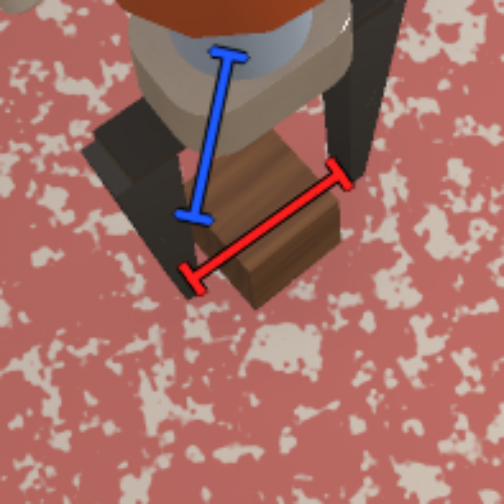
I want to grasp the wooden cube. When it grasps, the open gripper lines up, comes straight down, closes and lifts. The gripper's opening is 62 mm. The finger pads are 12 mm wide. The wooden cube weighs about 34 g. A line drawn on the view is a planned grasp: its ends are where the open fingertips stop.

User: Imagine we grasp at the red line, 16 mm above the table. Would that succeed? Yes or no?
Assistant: Yes
